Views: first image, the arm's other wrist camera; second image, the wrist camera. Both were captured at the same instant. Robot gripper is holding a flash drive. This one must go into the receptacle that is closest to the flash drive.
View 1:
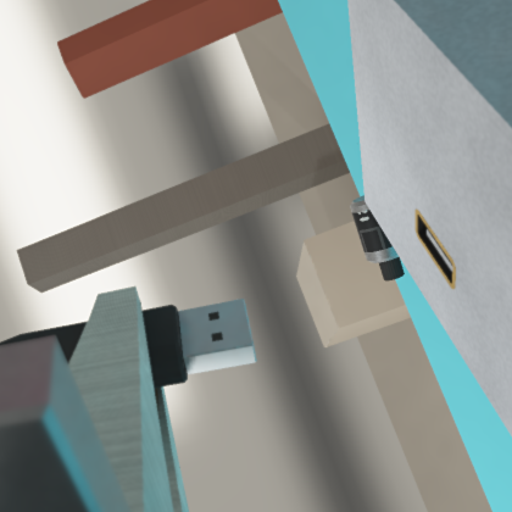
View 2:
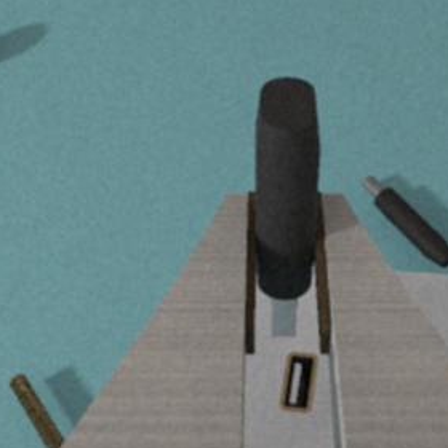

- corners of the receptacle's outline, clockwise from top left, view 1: [417, 212], [453, 264], [452, 285], [417, 233]
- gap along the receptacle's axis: 33.0 mm
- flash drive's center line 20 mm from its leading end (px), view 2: [284, 236]

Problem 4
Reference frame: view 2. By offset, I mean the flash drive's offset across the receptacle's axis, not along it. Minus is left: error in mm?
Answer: -0.9 mm

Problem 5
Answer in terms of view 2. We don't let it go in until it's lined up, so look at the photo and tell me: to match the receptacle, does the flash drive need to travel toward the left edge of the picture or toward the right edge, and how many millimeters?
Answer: Toward the right edge, 0.9 mm
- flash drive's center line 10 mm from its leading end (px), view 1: [192, 340]
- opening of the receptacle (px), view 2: [299, 381]
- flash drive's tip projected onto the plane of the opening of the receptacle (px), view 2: [297, 392]
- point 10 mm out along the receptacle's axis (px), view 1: [375, 270]

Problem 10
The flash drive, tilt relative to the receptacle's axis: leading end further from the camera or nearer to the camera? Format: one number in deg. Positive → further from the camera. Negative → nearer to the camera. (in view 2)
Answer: -6

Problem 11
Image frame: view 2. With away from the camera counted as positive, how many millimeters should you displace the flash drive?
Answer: 2.6 mm

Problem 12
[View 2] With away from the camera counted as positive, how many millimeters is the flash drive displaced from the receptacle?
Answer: -2.6 mm
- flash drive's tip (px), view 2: [282, 312]
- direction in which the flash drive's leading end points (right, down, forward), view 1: [0.97, -0.18, -0.17]

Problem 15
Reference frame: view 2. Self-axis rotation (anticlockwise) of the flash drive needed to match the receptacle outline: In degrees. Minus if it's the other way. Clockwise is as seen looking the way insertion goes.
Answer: -10
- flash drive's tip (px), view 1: [250, 329]
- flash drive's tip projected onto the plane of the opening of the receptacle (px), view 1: [442, 259]
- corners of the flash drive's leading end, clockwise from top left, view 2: [270, 288], [294, 288], [295, 337], [271, 337]

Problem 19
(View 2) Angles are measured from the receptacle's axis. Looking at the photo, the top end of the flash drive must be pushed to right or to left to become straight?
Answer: left

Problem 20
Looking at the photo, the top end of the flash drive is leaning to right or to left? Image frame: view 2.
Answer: right
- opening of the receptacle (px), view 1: [434, 248]
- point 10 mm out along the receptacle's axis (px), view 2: [295, 359]

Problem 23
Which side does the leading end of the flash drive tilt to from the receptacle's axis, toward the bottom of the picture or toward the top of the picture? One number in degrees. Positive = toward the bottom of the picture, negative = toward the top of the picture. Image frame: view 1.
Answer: 10

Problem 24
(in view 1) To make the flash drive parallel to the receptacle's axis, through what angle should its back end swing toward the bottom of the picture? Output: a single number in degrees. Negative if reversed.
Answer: 10

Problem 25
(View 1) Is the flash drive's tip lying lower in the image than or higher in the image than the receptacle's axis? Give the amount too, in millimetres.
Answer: lower, 2.2 mm

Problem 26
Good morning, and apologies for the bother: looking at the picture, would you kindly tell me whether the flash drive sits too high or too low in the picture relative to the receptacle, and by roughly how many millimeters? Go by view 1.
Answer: Too low, by 2.2 mm
